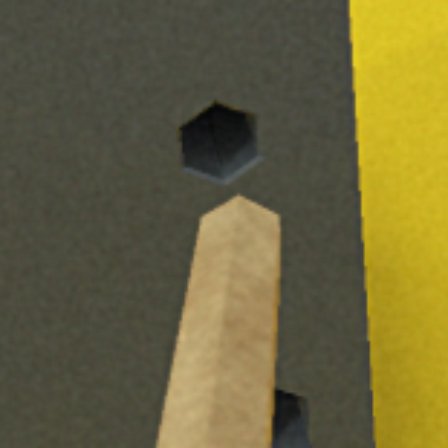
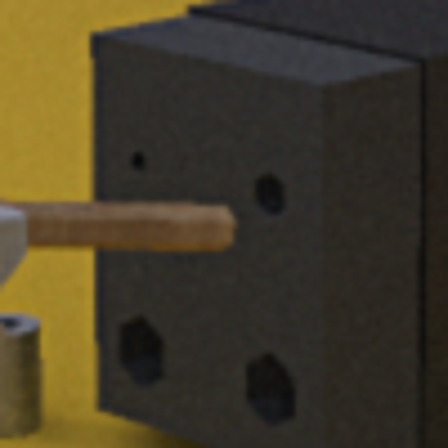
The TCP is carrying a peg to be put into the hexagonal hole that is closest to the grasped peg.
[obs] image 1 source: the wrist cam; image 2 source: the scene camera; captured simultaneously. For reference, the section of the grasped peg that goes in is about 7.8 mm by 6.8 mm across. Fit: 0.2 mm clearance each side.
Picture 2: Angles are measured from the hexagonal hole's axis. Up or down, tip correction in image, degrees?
Up 12.5°
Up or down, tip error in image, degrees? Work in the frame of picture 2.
Down 12.5°
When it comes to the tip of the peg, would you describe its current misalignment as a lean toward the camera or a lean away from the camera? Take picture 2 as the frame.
Toward
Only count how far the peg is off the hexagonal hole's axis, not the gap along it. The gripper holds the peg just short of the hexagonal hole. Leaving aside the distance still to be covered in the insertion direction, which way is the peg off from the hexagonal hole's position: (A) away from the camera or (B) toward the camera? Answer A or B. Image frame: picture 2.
A
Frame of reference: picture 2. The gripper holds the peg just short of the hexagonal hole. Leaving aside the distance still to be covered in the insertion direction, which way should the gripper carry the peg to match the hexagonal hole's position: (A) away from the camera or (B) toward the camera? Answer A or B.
B
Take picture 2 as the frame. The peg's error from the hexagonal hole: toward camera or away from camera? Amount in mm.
Away from camera, 1.2 mm.
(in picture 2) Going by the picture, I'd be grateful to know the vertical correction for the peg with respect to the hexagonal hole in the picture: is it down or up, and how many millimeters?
Up, 3.6 mm
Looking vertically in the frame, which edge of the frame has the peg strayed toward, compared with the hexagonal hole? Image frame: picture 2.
The bottom edge
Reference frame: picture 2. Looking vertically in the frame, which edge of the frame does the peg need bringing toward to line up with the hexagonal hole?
The top edge
